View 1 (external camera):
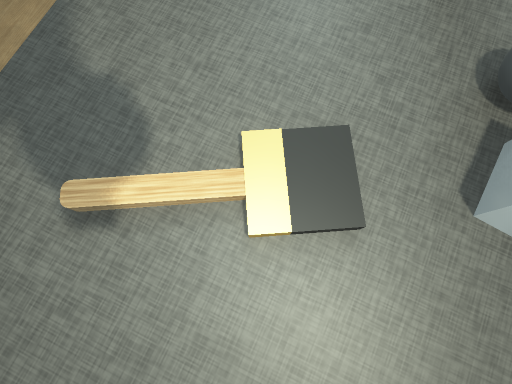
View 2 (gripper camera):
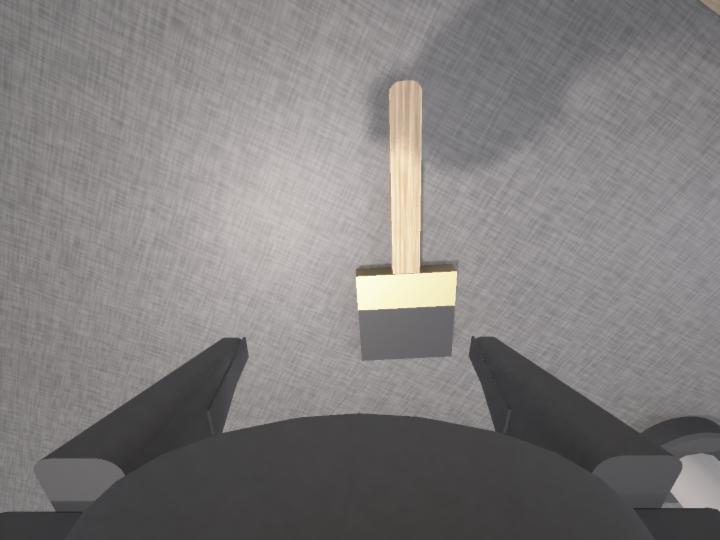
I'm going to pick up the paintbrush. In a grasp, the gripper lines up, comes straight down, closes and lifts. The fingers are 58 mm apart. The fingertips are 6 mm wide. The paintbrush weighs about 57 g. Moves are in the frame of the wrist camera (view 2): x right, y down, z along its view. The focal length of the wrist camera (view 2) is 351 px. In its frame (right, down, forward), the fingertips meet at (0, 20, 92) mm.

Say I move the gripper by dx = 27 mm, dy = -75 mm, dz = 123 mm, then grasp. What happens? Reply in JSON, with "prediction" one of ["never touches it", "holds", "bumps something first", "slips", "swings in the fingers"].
{"prediction": "holds"}
